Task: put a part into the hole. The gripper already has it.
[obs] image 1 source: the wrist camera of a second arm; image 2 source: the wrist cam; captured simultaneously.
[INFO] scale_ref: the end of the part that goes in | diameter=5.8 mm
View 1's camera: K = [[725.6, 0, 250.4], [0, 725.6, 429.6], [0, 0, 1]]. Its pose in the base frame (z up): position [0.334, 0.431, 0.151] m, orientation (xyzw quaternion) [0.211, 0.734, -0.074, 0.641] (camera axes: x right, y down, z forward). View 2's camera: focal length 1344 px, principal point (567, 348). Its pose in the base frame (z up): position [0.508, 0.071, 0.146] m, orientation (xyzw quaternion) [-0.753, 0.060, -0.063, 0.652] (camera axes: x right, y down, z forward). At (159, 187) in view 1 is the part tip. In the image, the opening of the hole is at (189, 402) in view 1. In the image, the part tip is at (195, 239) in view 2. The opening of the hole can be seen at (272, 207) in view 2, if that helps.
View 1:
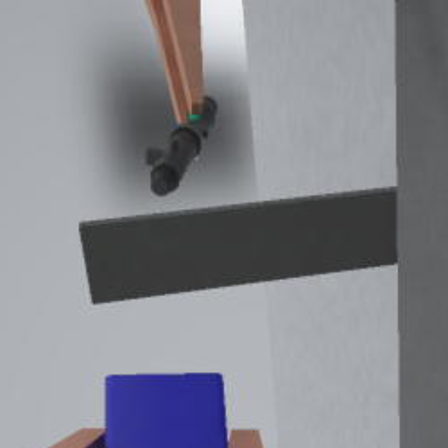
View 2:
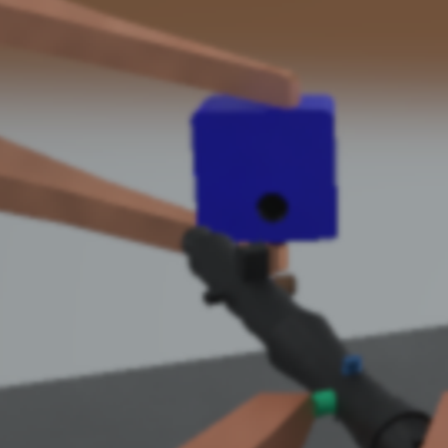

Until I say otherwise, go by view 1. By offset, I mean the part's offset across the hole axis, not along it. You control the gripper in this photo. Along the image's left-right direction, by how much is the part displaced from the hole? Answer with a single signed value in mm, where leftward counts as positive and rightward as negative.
+4.9 mm
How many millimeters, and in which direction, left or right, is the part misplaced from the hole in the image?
4.9 mm, left
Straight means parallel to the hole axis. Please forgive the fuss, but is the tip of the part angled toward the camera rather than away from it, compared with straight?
Yes
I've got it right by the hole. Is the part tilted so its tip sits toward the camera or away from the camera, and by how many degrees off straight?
Tip toward the camera, 28°
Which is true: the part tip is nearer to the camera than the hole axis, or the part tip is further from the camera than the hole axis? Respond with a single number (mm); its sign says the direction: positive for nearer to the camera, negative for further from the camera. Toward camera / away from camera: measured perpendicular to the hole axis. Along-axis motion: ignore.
9.8
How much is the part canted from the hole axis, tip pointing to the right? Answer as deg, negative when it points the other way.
-12
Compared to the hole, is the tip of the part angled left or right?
Left.
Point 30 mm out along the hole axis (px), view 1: (184, 300)
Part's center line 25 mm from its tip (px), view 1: (177, 157)
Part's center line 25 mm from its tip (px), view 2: (262, 305)
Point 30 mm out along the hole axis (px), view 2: (265, 236)
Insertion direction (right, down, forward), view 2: [-0.17, -0.27, 0.95]
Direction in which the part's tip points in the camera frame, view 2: [-0.58, -0.45, 0.68]
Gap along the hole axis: 59.5 mm
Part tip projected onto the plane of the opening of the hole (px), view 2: (223, 182)
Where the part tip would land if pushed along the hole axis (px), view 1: (168, 385)
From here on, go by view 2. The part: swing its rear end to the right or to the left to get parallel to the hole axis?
Left
